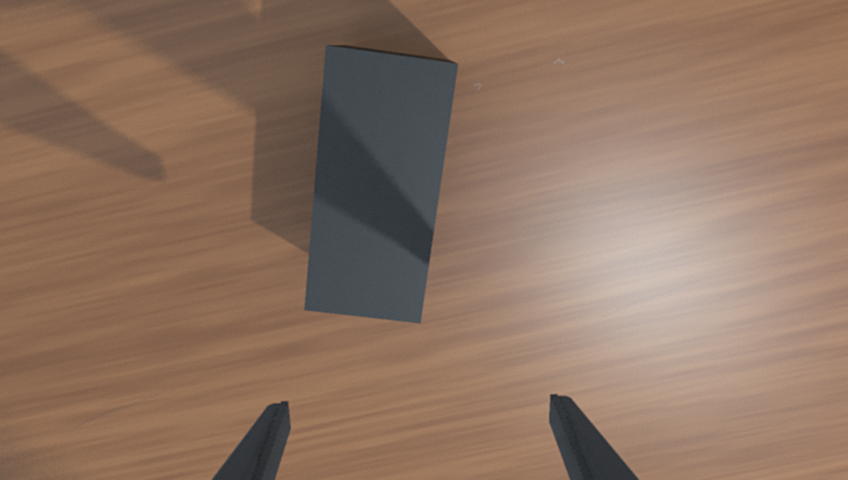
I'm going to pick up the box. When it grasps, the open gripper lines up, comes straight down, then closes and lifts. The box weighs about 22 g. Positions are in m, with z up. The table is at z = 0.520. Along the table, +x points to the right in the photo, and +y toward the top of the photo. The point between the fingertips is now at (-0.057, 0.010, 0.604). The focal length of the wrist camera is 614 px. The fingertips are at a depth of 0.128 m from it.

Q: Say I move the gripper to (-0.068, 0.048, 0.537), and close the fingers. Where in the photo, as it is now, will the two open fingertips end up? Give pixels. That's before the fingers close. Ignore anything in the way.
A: (288, 169) and (472, 165)

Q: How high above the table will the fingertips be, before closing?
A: 0.017 m

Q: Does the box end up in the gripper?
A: Yes

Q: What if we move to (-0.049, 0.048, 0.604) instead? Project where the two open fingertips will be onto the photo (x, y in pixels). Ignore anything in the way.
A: (319, 239) and (605, 233)

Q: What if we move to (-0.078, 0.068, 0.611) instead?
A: (138, 139) and (458, 132)

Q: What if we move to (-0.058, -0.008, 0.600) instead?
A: (294, 470) and (536, 464)
